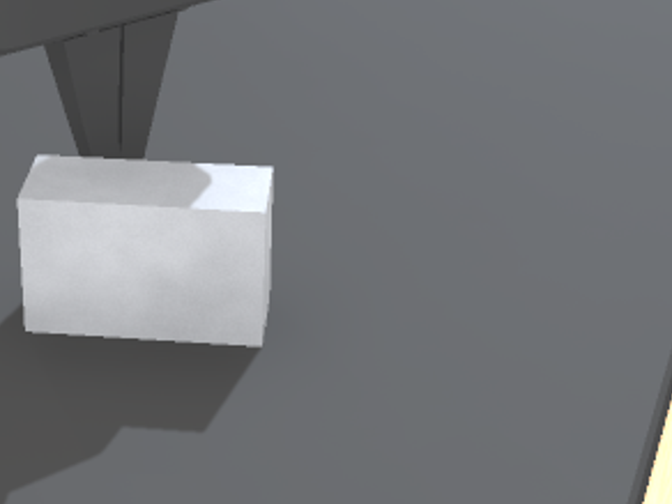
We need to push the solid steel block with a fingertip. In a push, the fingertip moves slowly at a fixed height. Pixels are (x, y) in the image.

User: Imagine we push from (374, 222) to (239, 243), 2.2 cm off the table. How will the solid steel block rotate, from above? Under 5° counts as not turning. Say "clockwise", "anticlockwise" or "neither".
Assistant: neither
